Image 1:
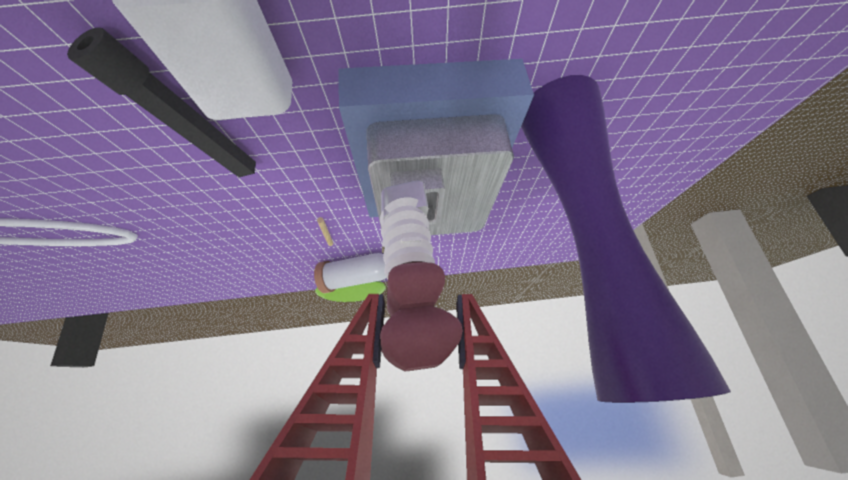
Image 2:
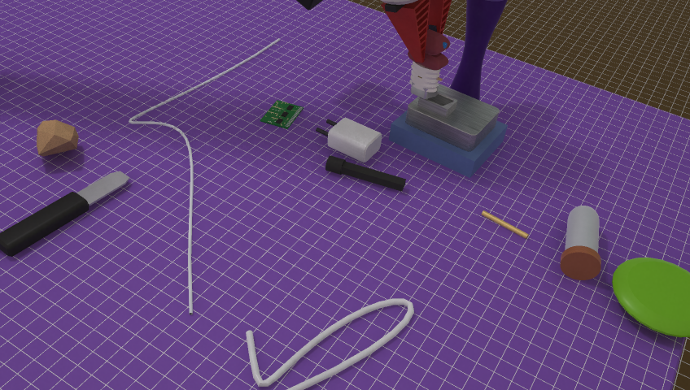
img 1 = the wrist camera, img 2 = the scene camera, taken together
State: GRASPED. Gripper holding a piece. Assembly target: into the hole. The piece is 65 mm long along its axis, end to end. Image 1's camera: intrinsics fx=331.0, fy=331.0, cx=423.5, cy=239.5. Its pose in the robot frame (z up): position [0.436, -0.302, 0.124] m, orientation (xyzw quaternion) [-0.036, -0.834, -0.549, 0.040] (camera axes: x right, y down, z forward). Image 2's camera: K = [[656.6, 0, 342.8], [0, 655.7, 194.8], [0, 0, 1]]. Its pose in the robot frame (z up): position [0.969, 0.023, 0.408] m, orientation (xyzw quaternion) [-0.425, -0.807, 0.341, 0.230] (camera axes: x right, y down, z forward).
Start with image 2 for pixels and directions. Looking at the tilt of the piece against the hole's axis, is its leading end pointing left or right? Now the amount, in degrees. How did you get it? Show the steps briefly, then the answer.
Leading end at (421, 93)
50 mm back along its center line: (429, 47)
If it were straight, that would be at (430, 48)
The difference has a component of 0.8 px left
At about 1.06 px/mm, that's 0.8 / 1.06 = 0.8 mm
Its tail end leans asin(0.8 / 50) = 1° that way, so its leading end points right
So: right, 1°
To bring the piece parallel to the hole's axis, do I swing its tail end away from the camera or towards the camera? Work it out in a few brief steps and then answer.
If it were straight, the piece would be seen about 58° from end-on
It's seen about 60° from end-on
Its tail end leans 60 - 58 = 2° away from the camera, so its leading end points towards the camera
So: towards
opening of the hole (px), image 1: (418, 209)
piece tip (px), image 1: (401, 199)
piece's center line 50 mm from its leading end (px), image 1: (416, 322)
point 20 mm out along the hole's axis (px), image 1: (422, 250)
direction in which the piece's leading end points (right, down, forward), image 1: [-0.13, -0.90, 0.42]
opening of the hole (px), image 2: (438, 98)
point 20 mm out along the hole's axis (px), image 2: (441, 81)
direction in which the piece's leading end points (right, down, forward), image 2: [-0.07, 0.77, 0.63]
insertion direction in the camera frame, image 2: [-0.08, 0.74, 0.66]
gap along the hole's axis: 3.1 mm
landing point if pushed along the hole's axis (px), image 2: (421, 95)
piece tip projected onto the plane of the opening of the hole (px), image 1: (400, 192)
